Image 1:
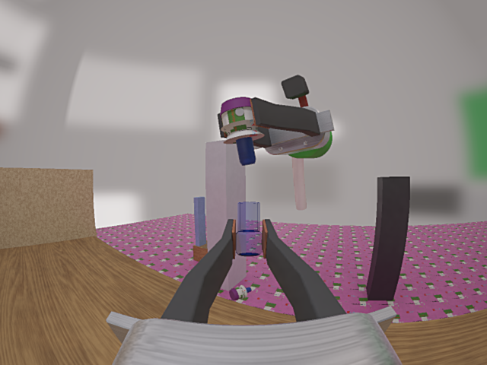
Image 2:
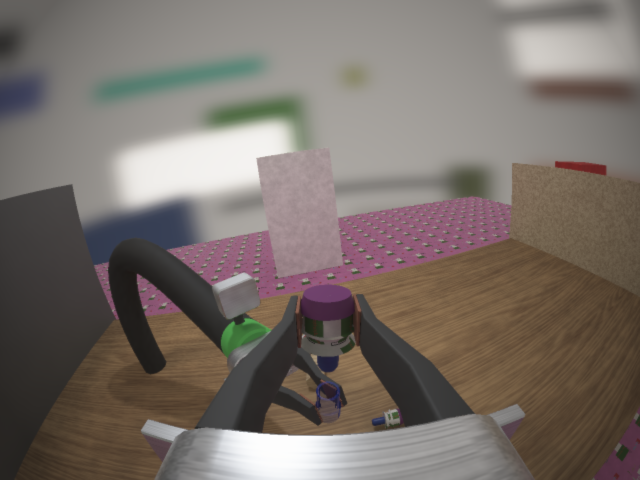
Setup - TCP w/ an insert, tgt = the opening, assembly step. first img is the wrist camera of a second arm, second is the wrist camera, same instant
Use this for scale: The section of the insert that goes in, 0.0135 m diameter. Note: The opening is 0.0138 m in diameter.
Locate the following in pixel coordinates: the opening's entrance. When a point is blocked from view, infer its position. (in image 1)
(248,202)

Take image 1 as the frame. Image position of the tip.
(248,164)

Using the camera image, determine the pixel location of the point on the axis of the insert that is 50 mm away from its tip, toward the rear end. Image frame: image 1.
(237,106)

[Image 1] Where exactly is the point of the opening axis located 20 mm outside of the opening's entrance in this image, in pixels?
(248,177)

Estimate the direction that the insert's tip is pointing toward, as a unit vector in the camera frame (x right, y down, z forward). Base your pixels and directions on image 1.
[0.18, 0.98, 0.04]

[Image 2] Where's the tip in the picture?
(328,367)

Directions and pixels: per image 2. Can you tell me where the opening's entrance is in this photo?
(328,390)

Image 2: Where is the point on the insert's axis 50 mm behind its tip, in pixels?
(327,297)

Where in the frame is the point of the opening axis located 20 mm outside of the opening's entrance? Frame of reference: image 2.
(327,376)

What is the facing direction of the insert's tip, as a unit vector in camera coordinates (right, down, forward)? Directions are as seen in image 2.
[0.02, 0.98, 0.17]

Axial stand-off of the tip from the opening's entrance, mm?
30.2 mm

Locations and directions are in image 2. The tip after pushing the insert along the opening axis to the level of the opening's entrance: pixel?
(328,390)

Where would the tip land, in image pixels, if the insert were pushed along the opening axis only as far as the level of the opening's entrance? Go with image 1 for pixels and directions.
(248,202)

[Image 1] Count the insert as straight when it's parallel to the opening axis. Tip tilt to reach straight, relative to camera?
13° toward the camera.

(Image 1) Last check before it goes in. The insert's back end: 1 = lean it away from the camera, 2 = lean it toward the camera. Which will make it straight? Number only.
1

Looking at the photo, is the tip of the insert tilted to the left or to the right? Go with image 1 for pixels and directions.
To the right.

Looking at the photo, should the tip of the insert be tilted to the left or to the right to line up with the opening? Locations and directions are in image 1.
To the left.

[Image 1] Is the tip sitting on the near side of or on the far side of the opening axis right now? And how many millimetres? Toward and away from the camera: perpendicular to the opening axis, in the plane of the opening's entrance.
Far side, 0.1 mm
